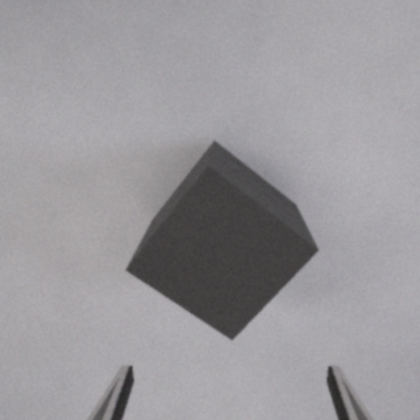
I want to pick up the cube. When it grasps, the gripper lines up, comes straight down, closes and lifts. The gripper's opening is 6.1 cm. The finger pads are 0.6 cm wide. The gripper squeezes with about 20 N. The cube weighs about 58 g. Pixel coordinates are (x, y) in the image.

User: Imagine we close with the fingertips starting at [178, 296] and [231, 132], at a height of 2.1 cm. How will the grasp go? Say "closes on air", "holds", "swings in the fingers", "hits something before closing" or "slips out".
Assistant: holds
